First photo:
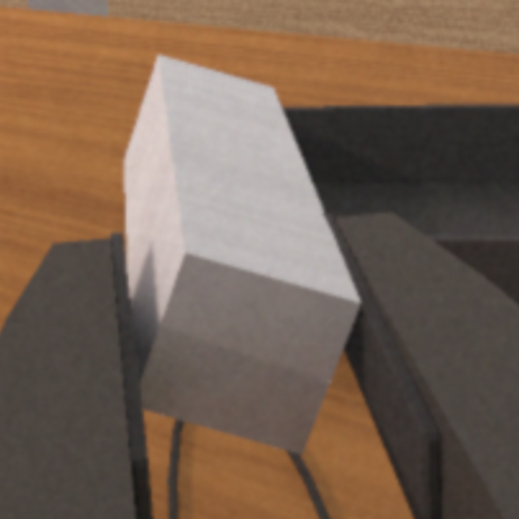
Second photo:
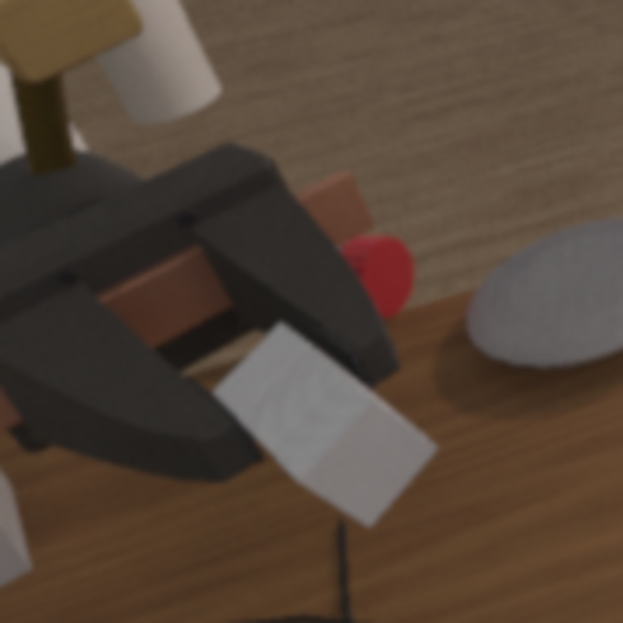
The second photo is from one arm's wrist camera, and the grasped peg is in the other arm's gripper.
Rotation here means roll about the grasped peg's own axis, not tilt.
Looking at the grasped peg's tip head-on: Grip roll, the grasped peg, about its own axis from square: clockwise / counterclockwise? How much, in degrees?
21° counterclockwise

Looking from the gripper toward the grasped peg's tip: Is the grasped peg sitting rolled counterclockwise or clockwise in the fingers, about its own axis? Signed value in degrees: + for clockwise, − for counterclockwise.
21
